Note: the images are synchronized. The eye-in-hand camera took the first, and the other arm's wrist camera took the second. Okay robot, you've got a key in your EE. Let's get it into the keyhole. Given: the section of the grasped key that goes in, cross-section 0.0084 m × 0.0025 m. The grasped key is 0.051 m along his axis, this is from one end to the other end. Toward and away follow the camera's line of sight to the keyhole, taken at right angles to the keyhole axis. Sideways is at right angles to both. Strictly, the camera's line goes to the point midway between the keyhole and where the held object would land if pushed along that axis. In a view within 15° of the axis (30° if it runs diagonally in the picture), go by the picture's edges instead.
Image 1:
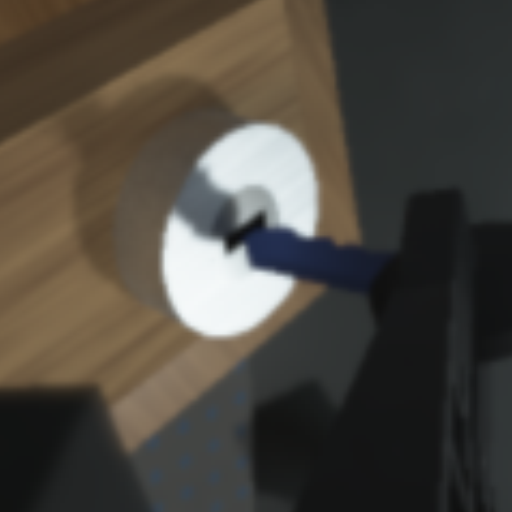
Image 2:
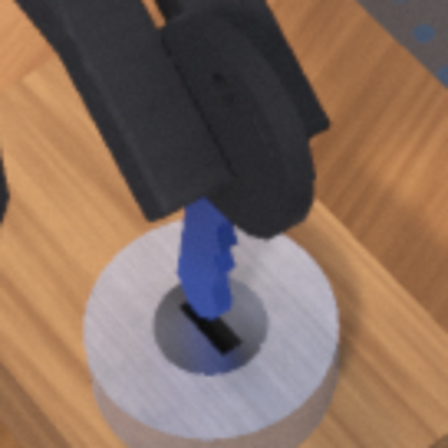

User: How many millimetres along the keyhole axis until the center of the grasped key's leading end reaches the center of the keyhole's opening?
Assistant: 3 mm
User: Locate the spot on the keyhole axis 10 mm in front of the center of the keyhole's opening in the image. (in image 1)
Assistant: [297, 252]
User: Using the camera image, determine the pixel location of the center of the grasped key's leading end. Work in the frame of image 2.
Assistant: [202, 305]
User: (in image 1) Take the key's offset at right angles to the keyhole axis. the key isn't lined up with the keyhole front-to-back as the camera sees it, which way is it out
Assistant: forward, toward the camera
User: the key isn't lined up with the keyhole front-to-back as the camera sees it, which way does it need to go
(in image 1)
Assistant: back, away from the camera
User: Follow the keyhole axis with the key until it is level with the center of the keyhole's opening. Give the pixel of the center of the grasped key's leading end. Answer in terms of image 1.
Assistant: [237, 237]
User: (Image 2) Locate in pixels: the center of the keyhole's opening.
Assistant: [210, 324]
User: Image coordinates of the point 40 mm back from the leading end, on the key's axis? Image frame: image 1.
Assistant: [494, 291]
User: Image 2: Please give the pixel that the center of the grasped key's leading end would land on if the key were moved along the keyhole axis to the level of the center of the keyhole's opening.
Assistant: [203, 315]
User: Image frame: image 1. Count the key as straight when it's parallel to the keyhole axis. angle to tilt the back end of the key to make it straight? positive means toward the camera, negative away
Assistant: -4°
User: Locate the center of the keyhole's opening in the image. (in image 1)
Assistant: [245, 232]
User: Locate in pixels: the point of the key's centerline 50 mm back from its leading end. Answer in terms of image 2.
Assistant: [239, 57]
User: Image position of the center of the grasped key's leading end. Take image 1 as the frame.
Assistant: [251, 242]
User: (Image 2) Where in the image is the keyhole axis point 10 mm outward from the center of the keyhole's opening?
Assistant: [207, 285]
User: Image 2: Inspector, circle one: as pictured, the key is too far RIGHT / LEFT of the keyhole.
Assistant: Left
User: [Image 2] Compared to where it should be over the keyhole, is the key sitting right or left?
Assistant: left
